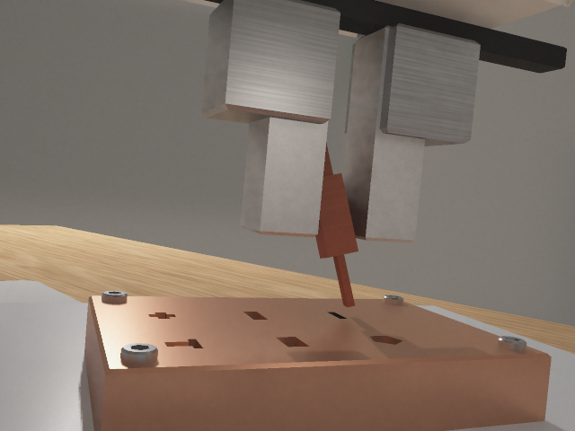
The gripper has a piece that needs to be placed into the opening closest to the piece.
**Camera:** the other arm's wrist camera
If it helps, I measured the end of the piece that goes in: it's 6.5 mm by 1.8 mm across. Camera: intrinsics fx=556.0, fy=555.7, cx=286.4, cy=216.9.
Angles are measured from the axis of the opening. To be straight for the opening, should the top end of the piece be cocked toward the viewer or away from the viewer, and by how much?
Toward the viewer, 4.4°
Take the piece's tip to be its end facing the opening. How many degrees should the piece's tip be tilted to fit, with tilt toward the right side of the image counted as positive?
-17.2°
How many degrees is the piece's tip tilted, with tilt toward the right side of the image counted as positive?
17.2°
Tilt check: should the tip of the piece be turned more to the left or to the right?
left
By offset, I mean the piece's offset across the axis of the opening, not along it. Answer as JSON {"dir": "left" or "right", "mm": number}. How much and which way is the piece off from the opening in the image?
{"dir": "right", "mm": 2.7}
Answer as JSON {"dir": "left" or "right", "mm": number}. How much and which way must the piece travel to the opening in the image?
{"dir": "left", "mm": 2.7}
